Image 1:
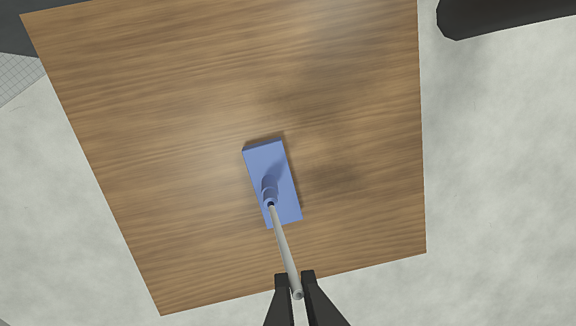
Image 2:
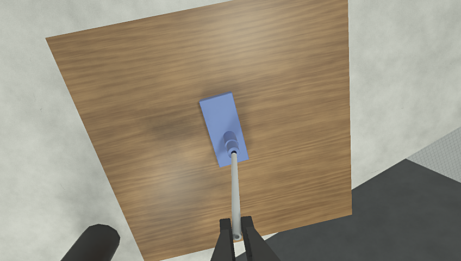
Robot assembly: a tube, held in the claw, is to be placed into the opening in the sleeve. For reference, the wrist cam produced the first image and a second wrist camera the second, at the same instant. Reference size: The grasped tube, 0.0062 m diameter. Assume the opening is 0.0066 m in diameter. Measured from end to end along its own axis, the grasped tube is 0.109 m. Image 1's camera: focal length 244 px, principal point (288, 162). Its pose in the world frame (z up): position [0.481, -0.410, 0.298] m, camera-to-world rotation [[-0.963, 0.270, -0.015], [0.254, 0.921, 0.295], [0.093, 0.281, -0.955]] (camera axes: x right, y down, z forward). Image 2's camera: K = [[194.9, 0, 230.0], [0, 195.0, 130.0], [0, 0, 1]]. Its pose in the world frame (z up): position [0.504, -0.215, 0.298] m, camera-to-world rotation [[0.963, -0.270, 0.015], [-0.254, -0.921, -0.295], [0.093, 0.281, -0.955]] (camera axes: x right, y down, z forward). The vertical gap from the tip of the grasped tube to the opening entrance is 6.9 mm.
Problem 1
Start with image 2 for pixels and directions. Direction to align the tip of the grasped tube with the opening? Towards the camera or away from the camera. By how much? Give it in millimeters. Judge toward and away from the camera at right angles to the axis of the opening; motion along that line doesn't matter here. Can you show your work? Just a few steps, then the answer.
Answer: Image 2: tip at (234, 155), opening at (233, 153)
Image 1: tip at (271, 208), opening at (270, 204)
Let g be the gap along the axis, d the offset away from image 2's camera, and s the offset to the right in image 2
s ≈ -0.6 mm
In image 2 it looks 2.2 mm out along the axis: 0.4 g + 0.91 d = 2.2
In image 1 it looks 3.4 mm out along the axis: 0.44 g - 0.88 d + 0.2 s = 3.4
Solving: g = 6.8 mm, d = -0.6 mm
=> 0.6 mm away

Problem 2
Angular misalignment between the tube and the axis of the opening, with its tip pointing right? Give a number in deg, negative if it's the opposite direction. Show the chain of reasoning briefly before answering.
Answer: Tip at (234, 155)
50 mm back along its center line: (234, 180)
If it were straight, that would be at (240, 177)
The difference has a component of 5.9 px left
At about 1.11 px/mm, that's 5.9 / 1.11 = 5.3 mm
Its back end leans asin(5.3 / 50) = 6° that way, so its tip points right
=> +6

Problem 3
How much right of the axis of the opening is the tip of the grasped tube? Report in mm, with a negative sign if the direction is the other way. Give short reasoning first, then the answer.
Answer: Tip at (234, 155), opening at (233, 153)
Gap along the axis ≈ 6.9 mm
Pushed straight in, it lands at (233, 152)
Its miss has a component of 0.5 px left
Scale that way ≈ 0.85 px/mm
Offset = 0.5 / 0.85 = 0.6 mm
=> -0.6

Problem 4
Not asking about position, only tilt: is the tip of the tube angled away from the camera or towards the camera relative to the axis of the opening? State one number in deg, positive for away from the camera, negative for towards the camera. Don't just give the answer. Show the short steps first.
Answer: If it were straight, the tube would be seen about 24° from end-on
It's seen about 27° from end-on
Its back end leans 27 - 24 = 3° away from the camera, so its tip points towards the camera
=> -3
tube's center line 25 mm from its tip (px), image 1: (275, 220)
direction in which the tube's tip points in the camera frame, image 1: [-0.19, -0.21, 0.96]
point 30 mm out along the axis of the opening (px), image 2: (237, 164)
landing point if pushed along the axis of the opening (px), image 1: (271, 205)
